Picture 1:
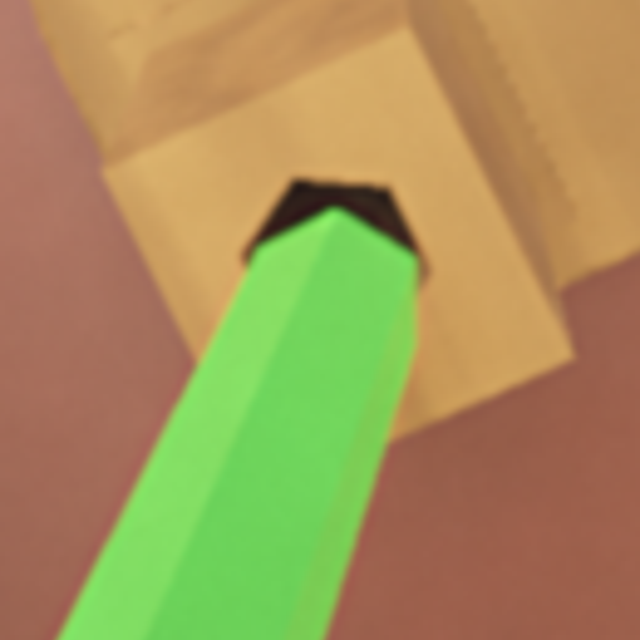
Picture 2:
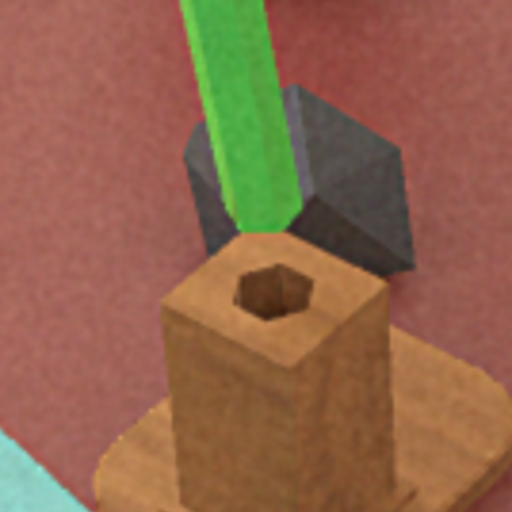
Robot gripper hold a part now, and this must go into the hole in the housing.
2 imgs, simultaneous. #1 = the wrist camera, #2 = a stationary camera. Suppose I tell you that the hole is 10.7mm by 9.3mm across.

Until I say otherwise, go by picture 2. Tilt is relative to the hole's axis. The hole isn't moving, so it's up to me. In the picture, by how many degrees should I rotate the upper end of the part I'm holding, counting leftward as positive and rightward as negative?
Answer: -5°
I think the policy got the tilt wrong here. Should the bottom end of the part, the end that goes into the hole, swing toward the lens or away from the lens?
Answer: toward
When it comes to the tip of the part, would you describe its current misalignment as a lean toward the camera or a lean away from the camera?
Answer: Away
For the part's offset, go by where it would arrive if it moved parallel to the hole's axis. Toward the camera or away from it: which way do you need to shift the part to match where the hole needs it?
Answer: Toward
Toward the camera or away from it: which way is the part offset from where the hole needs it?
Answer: Away
